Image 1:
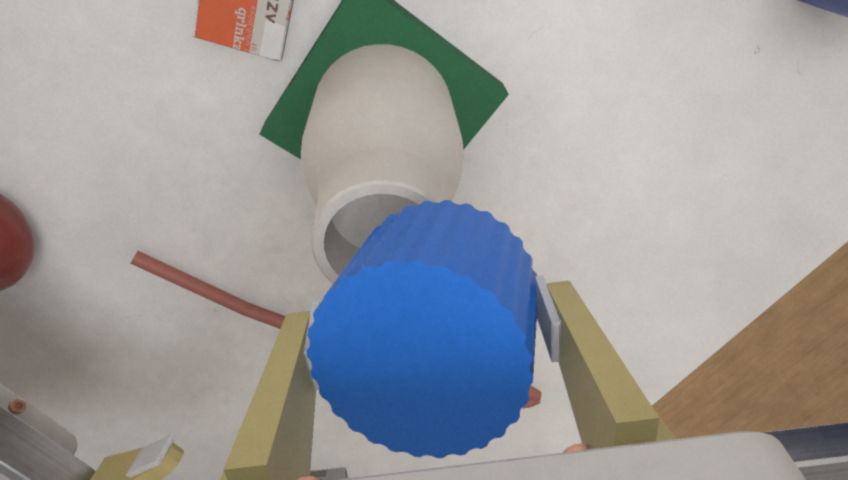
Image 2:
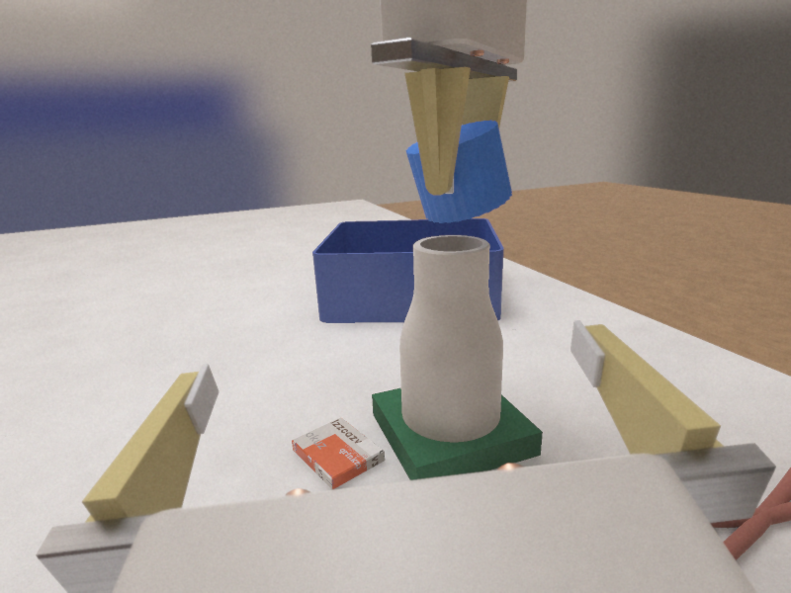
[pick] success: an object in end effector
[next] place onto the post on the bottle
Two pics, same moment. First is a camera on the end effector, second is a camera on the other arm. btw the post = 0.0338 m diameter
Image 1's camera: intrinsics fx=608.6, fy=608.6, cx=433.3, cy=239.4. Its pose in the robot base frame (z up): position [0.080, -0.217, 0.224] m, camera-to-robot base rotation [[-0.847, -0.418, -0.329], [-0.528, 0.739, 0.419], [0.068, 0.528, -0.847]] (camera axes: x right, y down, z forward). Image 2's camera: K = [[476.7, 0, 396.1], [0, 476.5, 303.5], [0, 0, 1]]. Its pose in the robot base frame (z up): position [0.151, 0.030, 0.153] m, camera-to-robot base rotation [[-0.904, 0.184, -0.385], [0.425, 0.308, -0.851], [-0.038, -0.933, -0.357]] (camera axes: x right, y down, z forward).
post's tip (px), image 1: (382, 245)
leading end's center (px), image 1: (445, 286)
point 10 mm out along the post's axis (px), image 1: (382, 269)
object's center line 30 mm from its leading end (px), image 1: (417, 364)
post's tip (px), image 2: (451, 243)
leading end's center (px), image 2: (467, 204)
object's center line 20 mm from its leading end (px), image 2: (456, 161)
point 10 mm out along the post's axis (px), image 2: (451, 221)
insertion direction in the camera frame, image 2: [0.04, 0.93, 0.36]
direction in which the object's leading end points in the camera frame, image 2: [0.31, 0.84, 0.45]
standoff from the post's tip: 15.4 mm
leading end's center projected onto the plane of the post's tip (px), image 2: (467, 237)
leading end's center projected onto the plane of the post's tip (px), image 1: (440, 248)
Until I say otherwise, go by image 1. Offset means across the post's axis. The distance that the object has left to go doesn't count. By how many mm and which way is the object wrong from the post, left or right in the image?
13.6 mm right
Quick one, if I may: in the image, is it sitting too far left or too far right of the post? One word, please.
right
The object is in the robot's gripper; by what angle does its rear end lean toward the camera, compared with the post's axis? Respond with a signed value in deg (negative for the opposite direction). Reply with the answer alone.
10
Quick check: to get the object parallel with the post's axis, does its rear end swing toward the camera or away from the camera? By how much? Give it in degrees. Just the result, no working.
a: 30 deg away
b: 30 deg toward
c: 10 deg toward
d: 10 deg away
d
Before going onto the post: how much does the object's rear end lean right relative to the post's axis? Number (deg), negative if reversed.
-14
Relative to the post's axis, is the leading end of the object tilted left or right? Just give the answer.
right
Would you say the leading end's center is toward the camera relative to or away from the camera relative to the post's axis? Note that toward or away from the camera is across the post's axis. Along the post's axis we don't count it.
away
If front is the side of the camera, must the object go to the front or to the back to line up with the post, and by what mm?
To the front, 2.0 mm.
